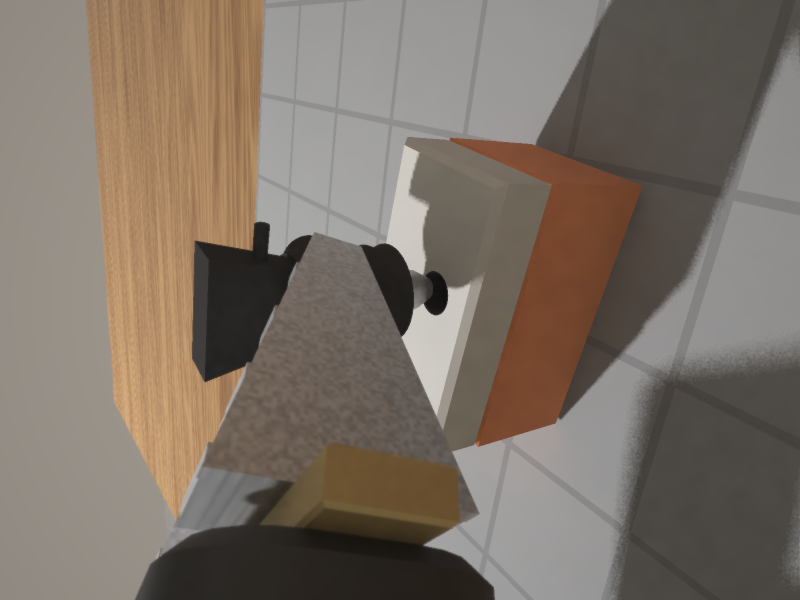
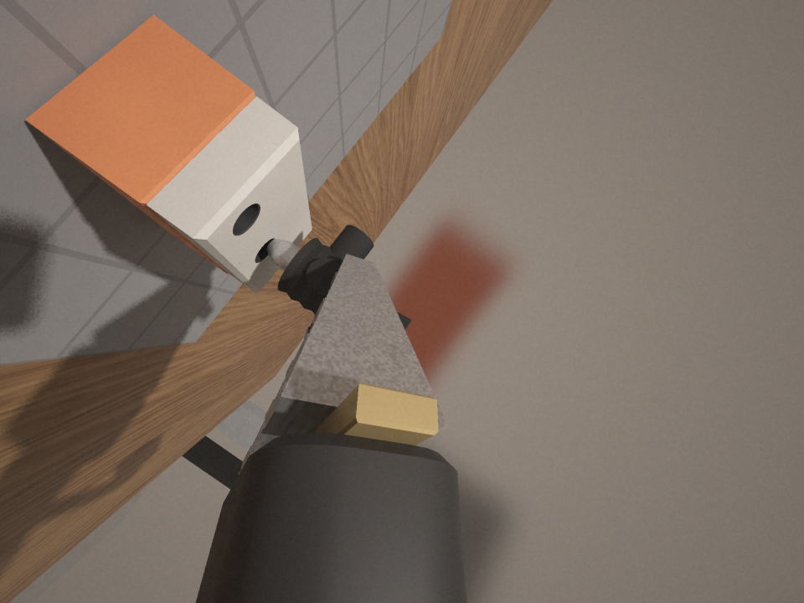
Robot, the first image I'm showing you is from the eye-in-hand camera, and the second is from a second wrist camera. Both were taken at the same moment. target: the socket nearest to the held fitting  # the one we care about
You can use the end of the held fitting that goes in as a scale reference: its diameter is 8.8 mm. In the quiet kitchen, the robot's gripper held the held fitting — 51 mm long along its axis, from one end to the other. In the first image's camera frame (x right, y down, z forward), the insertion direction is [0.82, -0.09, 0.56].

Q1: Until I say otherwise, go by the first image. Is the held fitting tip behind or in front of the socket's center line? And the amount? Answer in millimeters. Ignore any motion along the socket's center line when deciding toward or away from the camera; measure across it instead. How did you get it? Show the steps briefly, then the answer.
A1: The first image: tip at (426, 287), socket at (434, 293)
The second image: tip at (271, 244), socket at (265, 250)
Let g be the gap along the axis, d the offset away from the first image's camera, and s the offset downward in the first image
s ≈ -1.4 mm
In the first image it looks 1.5 mm out along the axis: 0.8 g + 0.6 d = 1.5
In the second image it looks -2.7 mm across the axis (down is positive): -0.93 d + 0.37 s = -2.7
Solving: g = 0.1 mm, d = 2.3 mm
Final answer: 2.3 mm behind
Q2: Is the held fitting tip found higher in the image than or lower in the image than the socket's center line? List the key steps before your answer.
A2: Tip at (426, 287), socket at (434, 293)
Gap along the axis ≈ 0.2 mm
Pushed straight in, it lands at (427, 287)
Its miss has a component of 6.2 px toward the top of the picture
Scale that way ≈ 4.44 px/mm
Offset = 6.2 / 4.44 = 1.4 mm
Final answer: higher
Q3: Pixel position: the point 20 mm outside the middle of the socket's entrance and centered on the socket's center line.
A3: (356, 301)
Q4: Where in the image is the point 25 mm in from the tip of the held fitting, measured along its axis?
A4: (327, 298)
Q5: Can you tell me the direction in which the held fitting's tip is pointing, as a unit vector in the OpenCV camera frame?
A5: [0.83, -0.10, 0.54]
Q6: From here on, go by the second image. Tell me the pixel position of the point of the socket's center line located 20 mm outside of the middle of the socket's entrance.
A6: (315, 287)
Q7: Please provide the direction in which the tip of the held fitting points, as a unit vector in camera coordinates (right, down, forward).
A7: [-0.81, -0.58, -0.04]
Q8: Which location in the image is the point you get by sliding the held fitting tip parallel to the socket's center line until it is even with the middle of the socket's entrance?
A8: (271, 244)
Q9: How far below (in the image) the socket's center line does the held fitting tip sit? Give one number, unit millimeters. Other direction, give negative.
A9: -2.7
